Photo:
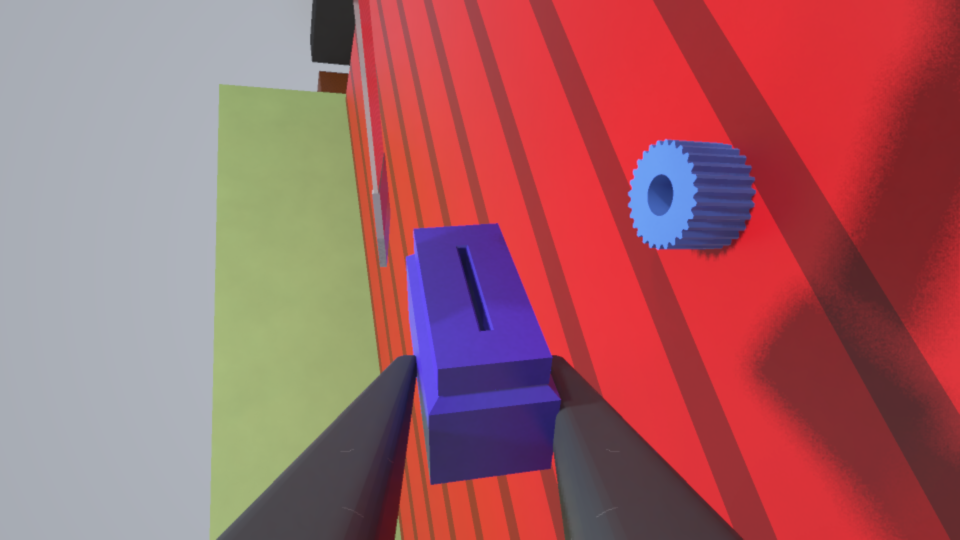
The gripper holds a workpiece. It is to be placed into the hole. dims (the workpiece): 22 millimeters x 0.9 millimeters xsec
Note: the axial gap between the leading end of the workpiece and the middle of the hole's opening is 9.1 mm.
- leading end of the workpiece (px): (385, 237)
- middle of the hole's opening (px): (472, 283)
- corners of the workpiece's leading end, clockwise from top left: (385, 213), (390, 213), (386, 266), (380, 267)
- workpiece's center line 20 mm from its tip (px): (372, 97)
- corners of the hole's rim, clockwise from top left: (457, 246), (466, 245), (491, 328), (480, 329)
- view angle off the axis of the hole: 54°
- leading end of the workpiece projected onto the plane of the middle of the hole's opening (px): (389, 286)
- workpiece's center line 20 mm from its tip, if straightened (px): (376, 103)

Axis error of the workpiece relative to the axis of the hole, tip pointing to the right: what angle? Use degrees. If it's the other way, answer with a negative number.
2

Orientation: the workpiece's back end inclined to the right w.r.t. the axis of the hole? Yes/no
no

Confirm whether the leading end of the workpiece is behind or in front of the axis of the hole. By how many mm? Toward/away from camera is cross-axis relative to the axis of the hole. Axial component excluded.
0 mm

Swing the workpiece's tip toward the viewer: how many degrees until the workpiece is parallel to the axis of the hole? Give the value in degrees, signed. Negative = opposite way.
-10

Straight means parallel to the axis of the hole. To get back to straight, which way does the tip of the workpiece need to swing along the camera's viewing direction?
Away from the camera

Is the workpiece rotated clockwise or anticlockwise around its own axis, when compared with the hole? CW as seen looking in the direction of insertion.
clockwise

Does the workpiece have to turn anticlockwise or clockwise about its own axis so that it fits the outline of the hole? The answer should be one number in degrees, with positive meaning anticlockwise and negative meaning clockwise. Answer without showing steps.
4
